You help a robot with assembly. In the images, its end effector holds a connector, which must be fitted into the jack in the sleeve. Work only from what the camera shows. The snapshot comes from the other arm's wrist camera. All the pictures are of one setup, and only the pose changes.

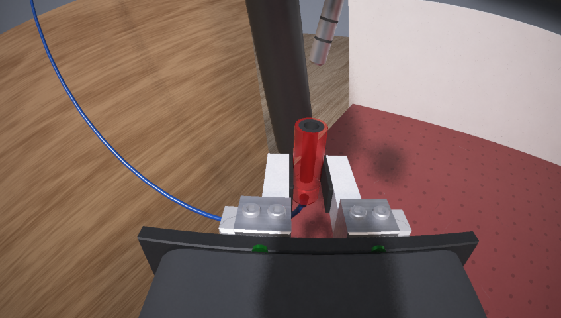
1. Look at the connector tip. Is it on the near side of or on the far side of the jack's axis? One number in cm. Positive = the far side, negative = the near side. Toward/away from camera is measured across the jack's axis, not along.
-0.4

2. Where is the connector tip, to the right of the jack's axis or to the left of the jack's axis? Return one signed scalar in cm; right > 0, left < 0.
0.0
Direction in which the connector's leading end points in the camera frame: [-0.21, 0.76, 0.61]

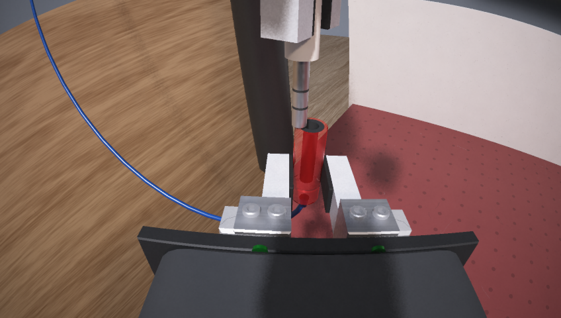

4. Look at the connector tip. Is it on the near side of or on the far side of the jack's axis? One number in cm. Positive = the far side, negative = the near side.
-0.2

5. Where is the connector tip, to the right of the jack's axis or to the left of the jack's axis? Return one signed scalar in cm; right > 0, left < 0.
-0.5

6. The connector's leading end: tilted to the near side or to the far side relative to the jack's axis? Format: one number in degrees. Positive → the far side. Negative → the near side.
-1
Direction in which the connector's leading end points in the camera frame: [0.00, 0.80, 0.60]

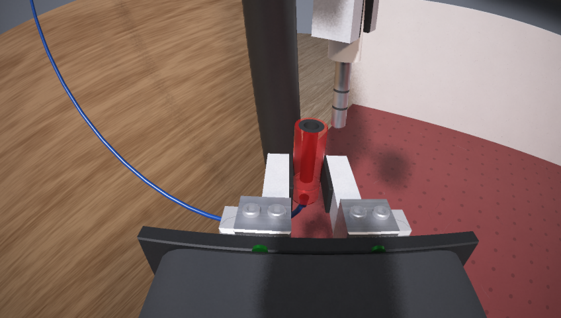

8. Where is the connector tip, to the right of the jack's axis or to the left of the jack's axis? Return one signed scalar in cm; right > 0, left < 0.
1.1

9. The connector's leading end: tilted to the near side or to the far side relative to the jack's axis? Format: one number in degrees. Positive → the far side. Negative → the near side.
-1
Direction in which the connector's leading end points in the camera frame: [0.01, 0.81, 0.59]

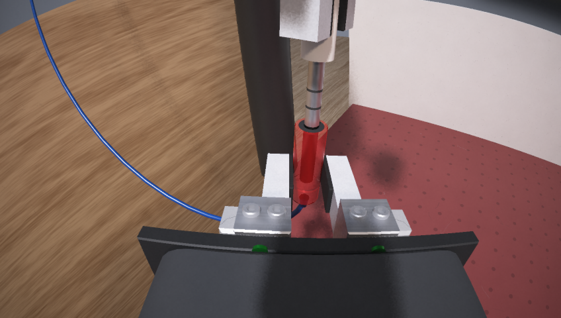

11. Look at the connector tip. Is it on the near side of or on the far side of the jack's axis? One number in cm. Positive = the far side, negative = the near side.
0.0

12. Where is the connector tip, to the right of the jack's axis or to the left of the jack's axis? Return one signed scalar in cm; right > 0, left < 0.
0.0

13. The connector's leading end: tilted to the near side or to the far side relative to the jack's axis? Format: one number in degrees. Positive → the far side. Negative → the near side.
0
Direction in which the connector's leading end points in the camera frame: [-0.02, 0.79, 0.61]

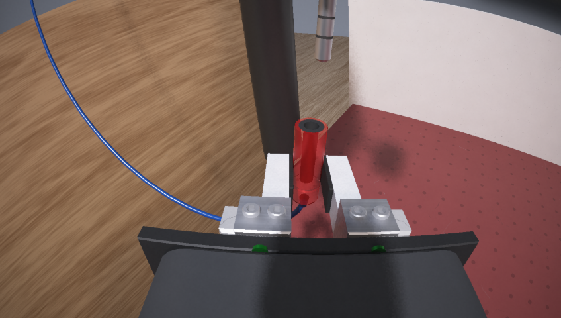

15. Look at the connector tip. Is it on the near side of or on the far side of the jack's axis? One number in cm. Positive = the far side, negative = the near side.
0.2

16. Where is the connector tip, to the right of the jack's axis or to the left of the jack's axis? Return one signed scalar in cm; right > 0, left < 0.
0.2

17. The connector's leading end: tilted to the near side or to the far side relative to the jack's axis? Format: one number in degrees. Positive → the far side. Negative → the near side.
-2
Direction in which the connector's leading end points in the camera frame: [-0.04, 0.80, 0.59]

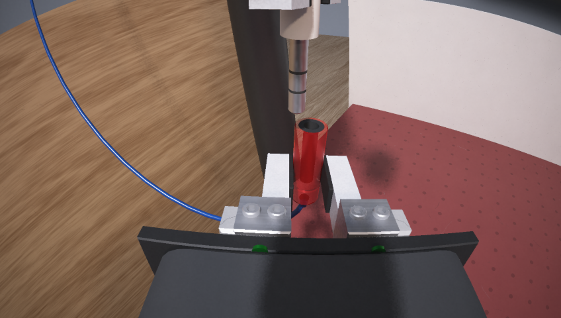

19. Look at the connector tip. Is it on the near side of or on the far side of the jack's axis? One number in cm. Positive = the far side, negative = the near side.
-0.8

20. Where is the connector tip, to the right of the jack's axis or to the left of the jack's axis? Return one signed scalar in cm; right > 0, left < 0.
-0.6

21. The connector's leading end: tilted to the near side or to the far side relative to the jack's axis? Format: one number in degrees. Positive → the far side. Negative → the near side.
4
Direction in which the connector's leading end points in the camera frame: [0.00, 0.74, 0.67]

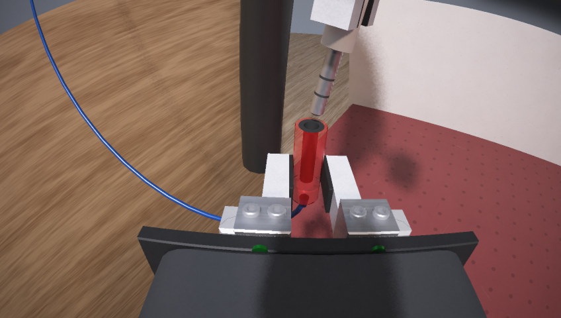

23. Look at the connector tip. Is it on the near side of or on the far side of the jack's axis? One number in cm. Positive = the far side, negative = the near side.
0.3

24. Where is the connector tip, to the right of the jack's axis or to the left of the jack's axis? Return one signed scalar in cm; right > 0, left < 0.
0.1

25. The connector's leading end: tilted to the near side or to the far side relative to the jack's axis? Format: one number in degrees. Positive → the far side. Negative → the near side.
-2
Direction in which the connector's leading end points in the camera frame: [-0.21, 0.77, 0.60]

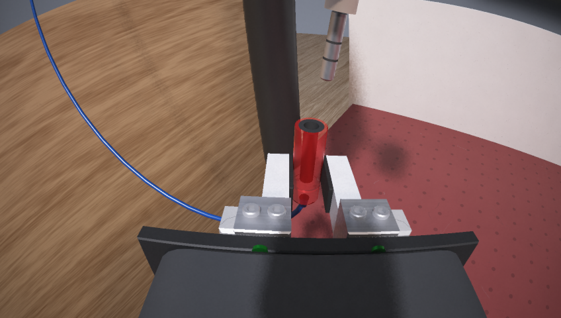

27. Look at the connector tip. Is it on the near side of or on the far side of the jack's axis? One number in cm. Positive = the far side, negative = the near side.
1.0

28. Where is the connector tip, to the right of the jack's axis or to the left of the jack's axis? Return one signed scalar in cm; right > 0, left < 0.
0.4
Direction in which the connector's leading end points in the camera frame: [-0.12, 0.78, 0.62]
